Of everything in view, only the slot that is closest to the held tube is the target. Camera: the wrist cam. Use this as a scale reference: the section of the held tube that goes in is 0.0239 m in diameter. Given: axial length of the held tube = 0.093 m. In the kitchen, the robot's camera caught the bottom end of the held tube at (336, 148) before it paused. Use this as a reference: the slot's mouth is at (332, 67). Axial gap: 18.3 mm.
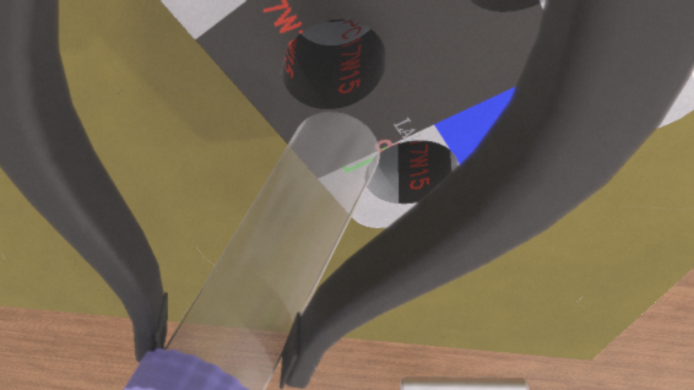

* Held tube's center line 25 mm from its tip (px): (302, 210)
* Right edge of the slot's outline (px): (385, 64)
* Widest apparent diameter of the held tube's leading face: 78 px
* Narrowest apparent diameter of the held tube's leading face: 63 px
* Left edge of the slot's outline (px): (281, 70)
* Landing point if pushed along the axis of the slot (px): (339, 102)
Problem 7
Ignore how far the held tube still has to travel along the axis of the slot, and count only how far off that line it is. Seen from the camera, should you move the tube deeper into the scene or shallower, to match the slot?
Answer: Shallower
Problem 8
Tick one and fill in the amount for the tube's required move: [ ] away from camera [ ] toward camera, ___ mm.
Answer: Toward camera, 12 mm
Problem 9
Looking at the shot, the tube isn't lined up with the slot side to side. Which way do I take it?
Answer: Left
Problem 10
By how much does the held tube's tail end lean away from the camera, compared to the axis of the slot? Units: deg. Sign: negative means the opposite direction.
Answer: -4
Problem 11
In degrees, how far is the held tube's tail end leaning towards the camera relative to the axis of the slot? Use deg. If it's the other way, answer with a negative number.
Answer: 4
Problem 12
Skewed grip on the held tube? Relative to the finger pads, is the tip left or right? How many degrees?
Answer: 18° right
